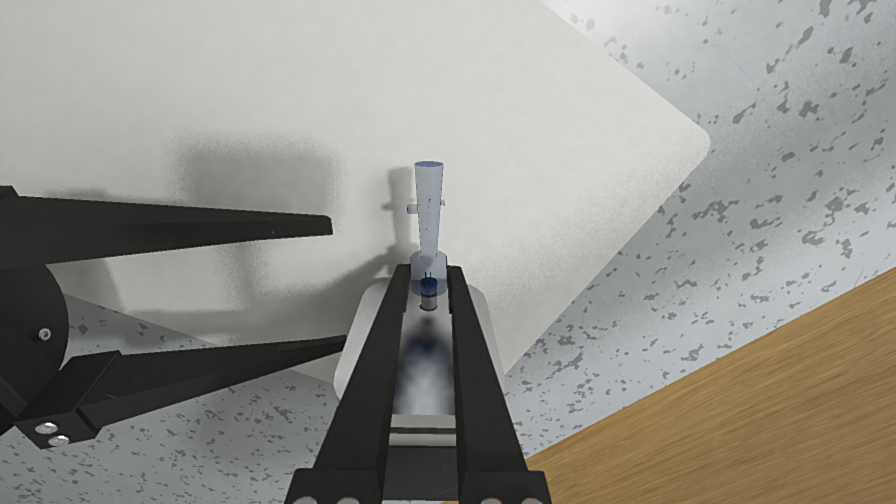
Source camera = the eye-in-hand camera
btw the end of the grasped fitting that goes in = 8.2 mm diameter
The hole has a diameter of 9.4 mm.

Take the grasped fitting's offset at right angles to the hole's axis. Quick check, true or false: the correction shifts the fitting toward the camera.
False

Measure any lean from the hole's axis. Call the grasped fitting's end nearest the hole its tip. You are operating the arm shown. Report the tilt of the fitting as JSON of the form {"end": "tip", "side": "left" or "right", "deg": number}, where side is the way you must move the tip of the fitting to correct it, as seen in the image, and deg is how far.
{"end": "tip", "side": "left", "deg": 2}
